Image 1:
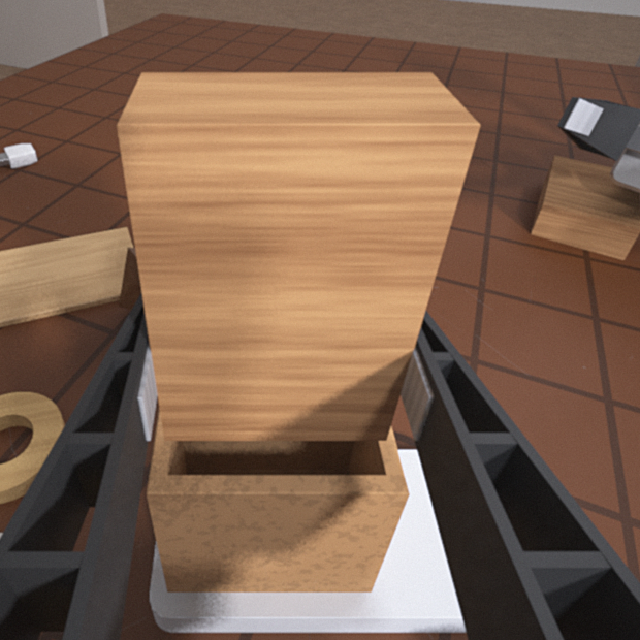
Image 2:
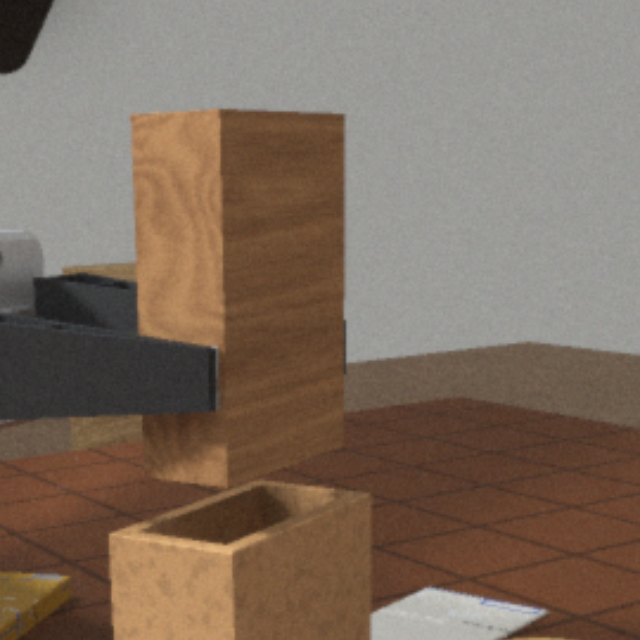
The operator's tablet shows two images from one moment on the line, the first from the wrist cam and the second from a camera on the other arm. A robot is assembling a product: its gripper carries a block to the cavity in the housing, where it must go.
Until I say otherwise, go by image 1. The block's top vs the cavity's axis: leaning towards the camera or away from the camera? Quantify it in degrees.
Away, 0.3°
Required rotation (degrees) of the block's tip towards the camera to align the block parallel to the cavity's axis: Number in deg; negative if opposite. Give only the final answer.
-0.3
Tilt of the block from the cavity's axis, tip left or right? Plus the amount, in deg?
0.0°
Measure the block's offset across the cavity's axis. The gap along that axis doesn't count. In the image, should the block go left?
No
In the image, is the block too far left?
Yes
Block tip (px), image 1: (273, 400)
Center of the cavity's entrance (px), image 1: (274, 430)
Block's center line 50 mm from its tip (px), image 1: (283, 227)
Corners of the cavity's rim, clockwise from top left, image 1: (177, 392), (366, 391), (386, 475), (167, 475)
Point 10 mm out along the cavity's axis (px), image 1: (276, 406)
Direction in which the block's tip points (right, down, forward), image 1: [0.00, 0.80, 0.59]
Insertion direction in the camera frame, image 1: [0.00, 0.80, 0.60]
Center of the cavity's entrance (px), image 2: (246, 512)
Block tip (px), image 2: (248, 461)
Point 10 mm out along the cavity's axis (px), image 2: (245, 468)
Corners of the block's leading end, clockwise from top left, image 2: (144, 477), (266, 438), (343, 446), (227, 488)
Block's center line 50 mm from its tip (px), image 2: (244, 232)
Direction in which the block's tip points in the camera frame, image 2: [0.03, 0.96, 0.27]
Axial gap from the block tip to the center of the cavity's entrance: 11.7 mm
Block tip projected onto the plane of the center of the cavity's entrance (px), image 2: (249, 511)
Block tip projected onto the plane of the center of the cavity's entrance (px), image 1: (271, 429)
